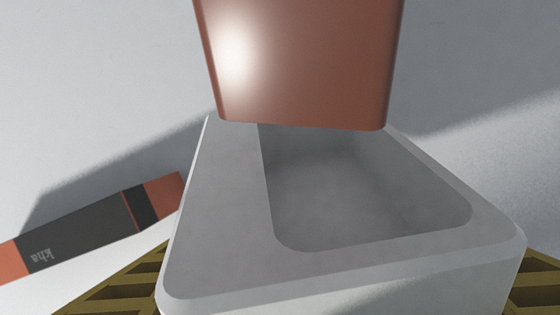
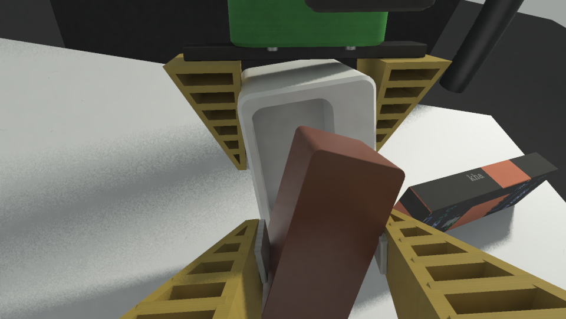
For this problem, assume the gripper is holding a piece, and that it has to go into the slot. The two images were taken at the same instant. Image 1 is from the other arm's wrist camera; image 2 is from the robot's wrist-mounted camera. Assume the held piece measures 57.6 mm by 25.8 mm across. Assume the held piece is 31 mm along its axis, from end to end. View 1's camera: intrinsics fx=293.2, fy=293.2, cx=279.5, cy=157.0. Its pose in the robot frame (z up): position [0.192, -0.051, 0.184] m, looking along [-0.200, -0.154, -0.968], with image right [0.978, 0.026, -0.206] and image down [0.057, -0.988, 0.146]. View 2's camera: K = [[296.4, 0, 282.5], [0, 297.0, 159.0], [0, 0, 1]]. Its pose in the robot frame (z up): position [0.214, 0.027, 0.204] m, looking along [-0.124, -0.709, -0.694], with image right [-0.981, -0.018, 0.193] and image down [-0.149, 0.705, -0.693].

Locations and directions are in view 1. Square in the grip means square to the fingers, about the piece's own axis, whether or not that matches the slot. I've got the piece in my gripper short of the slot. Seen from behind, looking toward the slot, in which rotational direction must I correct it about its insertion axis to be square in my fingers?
Counter-clockwise
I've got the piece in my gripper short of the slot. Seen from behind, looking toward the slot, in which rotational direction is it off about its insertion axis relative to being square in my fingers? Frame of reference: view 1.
Clockwise
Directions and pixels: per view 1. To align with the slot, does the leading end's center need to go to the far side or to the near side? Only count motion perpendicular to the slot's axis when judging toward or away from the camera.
Near side
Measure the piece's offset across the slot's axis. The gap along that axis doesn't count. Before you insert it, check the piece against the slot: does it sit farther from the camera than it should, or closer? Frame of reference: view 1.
Farther
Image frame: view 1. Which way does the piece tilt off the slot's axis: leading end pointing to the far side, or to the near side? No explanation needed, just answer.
Far side
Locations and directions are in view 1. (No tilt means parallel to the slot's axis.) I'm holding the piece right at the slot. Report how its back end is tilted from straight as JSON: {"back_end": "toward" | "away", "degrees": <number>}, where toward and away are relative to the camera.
{"back_end": "toward", "degrees": 8}
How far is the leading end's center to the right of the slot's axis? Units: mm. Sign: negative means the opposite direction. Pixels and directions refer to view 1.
-0.2
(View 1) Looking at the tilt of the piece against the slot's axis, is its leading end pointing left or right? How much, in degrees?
3° left
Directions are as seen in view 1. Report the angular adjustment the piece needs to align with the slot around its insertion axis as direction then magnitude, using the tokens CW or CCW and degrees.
CCW 24
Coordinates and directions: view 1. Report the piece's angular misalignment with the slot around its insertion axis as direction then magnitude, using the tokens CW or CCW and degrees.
CW 24
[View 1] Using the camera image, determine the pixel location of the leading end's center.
(324, 60)
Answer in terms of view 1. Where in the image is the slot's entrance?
(328, 147)
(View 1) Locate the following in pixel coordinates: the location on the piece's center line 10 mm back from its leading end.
(325, 10)
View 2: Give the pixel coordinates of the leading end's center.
(308, 205)
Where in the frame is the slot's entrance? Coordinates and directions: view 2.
(300, 175)
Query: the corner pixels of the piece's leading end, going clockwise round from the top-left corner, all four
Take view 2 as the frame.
(297, 124), (365, 141), (318, 274), (257, 263)
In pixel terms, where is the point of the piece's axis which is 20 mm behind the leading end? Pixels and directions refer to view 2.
(319, 233)
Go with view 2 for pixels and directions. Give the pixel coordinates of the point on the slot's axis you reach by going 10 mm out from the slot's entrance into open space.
(304, 186)
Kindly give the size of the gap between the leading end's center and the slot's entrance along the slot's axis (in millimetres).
20.7
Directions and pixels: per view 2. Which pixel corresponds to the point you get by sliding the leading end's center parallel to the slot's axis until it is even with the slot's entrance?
(300, 178)
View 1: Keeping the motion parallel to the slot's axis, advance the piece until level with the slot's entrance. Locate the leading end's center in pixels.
(327, 144)
